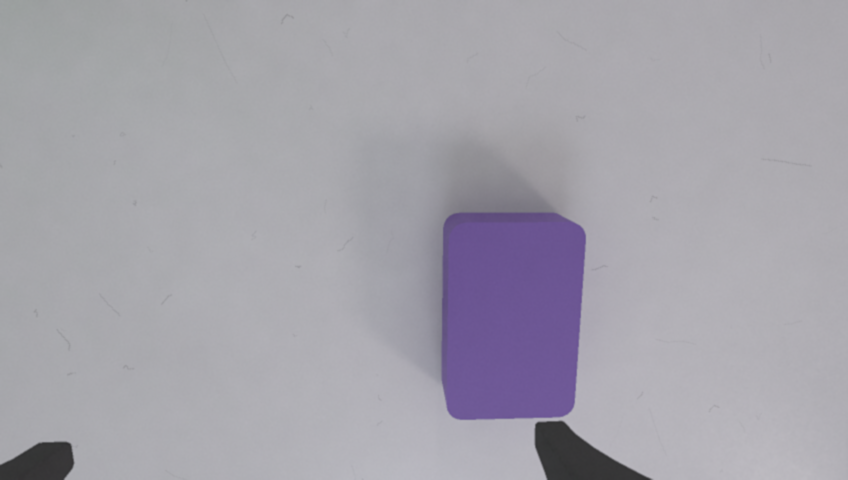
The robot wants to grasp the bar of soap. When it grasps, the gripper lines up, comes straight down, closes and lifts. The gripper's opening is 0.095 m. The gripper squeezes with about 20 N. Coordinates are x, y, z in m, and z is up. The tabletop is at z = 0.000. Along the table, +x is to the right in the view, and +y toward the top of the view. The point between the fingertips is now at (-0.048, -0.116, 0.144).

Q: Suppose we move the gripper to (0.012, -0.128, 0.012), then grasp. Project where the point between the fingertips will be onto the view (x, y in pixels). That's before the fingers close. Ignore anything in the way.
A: (485, 297)

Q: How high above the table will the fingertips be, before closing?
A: 0.012 m

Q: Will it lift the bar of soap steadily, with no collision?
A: Yes.
